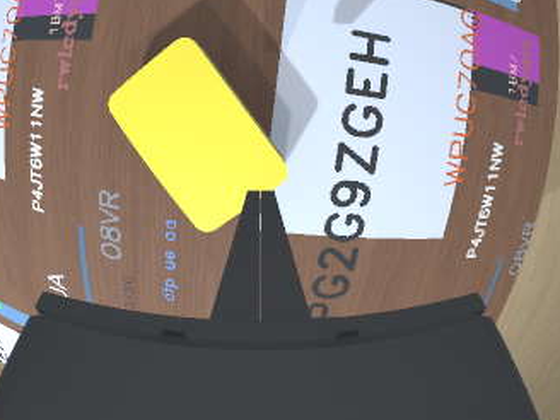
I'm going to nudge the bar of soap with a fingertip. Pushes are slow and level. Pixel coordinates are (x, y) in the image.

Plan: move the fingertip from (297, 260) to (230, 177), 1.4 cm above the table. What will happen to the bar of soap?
It slides along with almost no turn.
